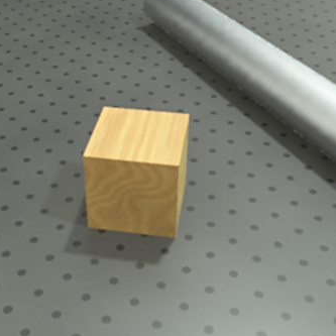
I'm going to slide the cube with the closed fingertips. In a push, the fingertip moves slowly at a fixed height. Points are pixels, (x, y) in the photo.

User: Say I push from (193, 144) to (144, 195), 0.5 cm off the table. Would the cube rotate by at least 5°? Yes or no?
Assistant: Yes
